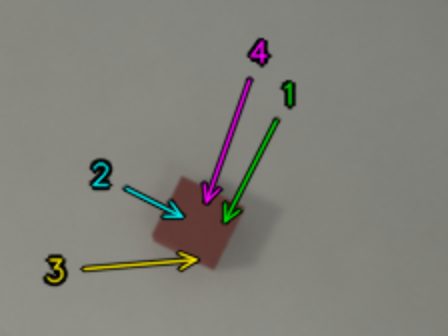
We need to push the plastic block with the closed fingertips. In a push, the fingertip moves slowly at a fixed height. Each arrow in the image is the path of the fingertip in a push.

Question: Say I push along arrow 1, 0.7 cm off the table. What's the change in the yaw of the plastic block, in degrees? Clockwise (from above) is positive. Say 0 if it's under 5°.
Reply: 33

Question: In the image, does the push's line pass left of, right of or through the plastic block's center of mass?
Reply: Right of it

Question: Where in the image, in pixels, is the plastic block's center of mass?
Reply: (198, 224)

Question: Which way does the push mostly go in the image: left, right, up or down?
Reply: down

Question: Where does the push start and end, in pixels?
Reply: From (276, 120) to (225, 221)
